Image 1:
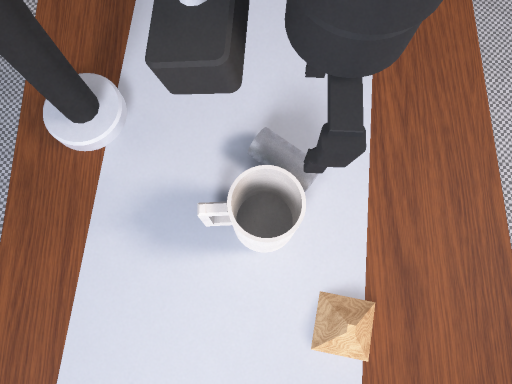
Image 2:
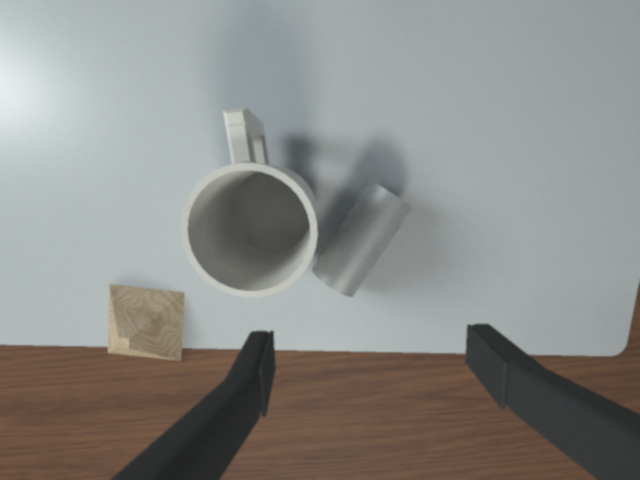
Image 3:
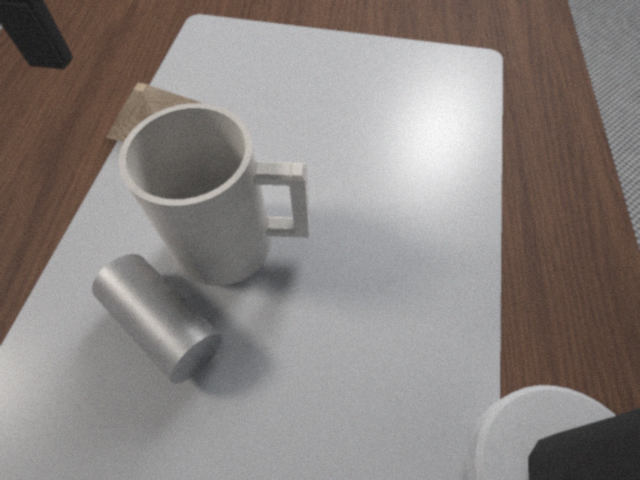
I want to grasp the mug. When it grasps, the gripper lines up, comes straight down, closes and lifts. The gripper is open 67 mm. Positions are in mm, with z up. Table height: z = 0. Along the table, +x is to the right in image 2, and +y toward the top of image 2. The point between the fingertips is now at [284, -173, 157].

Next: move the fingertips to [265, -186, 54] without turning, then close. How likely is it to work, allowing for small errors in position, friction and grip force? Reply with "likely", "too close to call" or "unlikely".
unlikely

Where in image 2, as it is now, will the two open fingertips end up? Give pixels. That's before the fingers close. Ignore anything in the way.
[263, 290] and [368, 287]

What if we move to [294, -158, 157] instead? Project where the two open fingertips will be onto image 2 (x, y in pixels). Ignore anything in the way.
[302, 309] and [497, 303]

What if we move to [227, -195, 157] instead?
[116, 408] and [302, 402]

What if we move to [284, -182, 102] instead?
[287, 313] and [420, 309]

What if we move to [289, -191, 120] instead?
[295, 347] and [441, 342]
